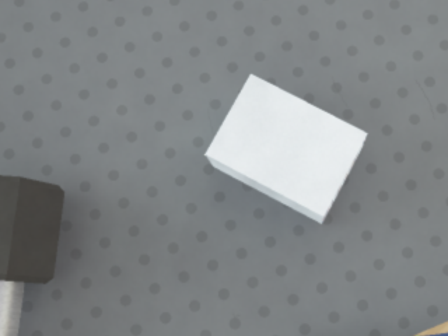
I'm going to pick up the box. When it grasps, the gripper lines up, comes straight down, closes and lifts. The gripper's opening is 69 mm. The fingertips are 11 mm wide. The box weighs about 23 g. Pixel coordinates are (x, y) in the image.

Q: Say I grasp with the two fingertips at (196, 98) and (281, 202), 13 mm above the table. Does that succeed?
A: No.
